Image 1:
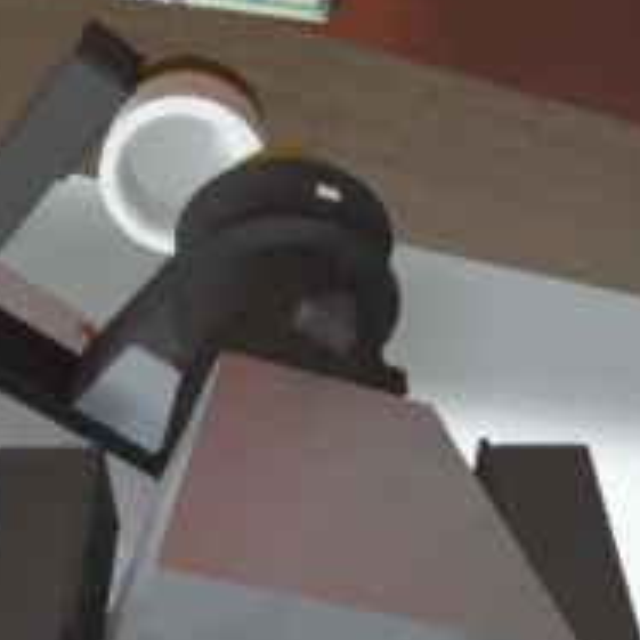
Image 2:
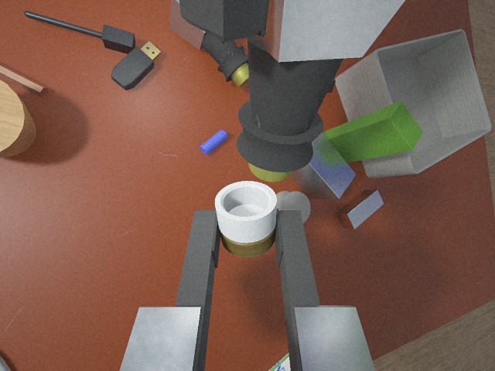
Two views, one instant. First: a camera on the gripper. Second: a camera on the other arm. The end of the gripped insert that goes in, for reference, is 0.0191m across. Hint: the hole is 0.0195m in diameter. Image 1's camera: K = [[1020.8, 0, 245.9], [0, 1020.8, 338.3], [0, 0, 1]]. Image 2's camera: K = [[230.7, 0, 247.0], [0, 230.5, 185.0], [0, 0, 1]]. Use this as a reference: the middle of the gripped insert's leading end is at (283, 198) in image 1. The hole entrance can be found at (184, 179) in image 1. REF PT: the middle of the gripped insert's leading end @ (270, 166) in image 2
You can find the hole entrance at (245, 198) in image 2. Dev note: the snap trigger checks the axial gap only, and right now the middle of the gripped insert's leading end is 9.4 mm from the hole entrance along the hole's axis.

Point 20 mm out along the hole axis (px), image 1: (177, 234)
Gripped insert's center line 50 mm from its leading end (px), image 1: (284, 469)
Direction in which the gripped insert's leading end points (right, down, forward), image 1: [0.02, -0.70, 0.71]
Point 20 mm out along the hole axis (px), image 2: (242, 157)
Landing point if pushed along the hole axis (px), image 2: (270, 183)
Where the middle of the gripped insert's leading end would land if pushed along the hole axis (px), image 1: (280, 174)

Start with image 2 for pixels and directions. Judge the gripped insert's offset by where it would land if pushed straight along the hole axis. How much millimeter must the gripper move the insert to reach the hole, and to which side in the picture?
10.9 mm to the left

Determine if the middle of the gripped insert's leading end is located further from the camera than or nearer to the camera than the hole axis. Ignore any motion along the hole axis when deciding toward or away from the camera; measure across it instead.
Further

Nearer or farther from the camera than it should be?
farther

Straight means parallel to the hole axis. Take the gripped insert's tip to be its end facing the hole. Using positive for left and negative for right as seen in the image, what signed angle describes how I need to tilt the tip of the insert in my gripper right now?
-7°

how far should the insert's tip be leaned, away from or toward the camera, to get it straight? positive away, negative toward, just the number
-12°

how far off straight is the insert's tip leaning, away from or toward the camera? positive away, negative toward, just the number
+12°
